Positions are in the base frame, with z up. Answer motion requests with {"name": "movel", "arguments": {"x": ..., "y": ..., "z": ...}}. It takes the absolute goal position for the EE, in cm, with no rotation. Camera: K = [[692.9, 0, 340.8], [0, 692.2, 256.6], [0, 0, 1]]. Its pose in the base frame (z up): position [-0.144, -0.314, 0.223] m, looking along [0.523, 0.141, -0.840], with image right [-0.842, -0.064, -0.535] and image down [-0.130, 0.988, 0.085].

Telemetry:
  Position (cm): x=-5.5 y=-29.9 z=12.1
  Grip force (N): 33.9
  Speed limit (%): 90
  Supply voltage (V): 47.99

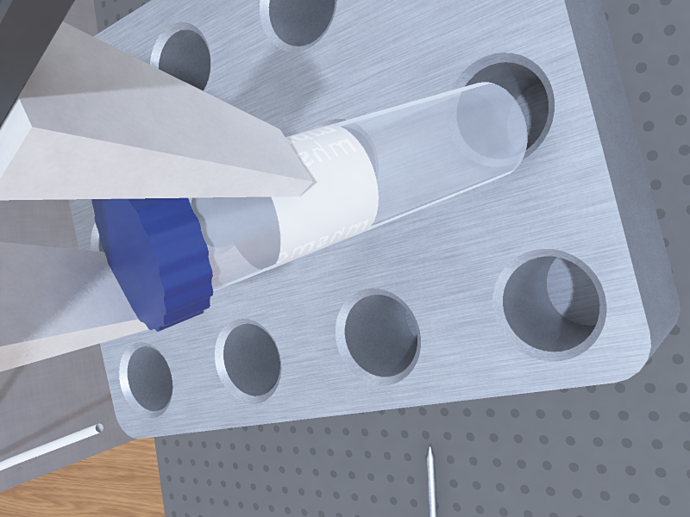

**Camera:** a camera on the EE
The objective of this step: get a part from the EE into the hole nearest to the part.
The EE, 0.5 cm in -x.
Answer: {"name": "movel", "arguments": {"x": -6.0, "y": -29.9, "z": 12.1}}
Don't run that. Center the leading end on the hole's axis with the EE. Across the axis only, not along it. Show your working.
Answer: Now at x=-5.5 y=-29.9 z=12.1
Move by x=0.1 y=-0.5 z=0.0
x: -5.5 + 0.1 = -5.4
y: -29.9 - 0.5 = -30.4
z: 12.1 + 0.0 = 12.1
So: {"name": "movel", "arguments": {"x": -5.4, "y": -30.4, "z": 12.1}}
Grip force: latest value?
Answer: 33.9 N
